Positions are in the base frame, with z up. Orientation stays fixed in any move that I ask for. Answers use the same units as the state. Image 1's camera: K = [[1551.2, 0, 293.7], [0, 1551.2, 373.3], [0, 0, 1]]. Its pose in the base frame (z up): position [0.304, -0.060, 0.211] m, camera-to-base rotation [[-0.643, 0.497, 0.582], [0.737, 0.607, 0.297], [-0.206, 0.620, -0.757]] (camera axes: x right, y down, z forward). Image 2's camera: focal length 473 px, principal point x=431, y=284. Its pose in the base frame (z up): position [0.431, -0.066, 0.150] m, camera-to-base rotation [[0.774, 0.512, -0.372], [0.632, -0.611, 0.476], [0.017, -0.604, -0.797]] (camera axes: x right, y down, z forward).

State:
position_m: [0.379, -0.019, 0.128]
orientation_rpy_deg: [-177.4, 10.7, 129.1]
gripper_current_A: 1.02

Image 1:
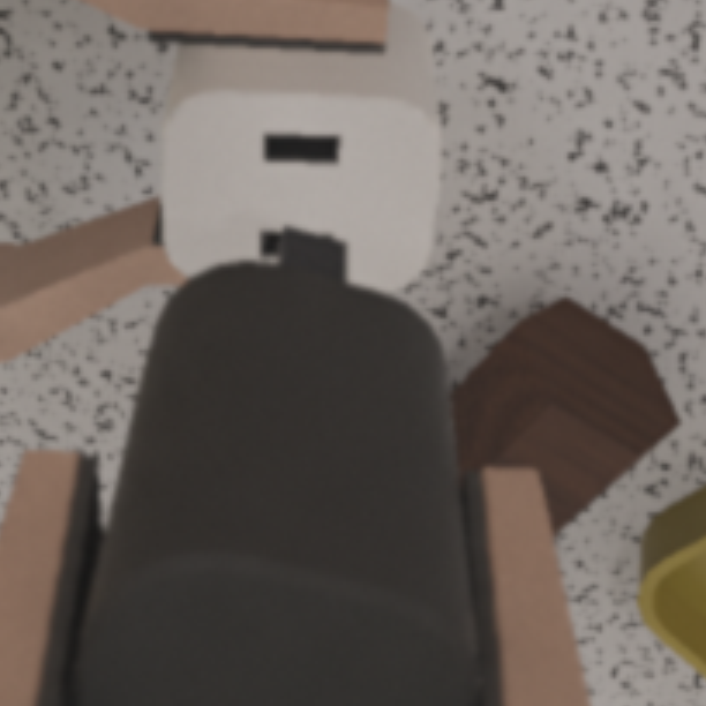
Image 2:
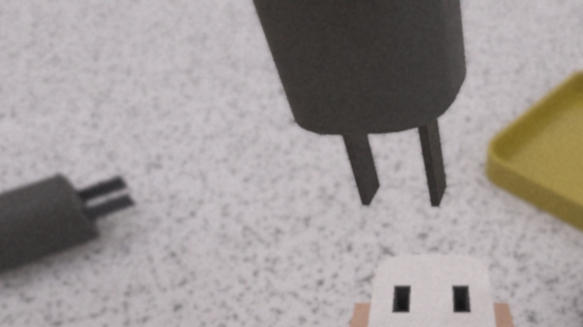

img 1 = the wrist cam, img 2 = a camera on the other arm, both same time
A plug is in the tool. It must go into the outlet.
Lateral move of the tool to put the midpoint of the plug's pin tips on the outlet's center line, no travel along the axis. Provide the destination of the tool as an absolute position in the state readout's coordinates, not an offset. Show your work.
Now at [0.379, -0.019, 0.128]
Move by [0.004, 0.003, 0.000]
x: 0.379 + 0.004 = 0.383
y: -0.019 + 0.003 = -0.016
z: 0.128 + 0.000 = 0.128
=> [0.383, -0.016, 0.128]
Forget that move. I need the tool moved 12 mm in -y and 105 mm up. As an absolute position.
[0.379, -0.031, 0.233]
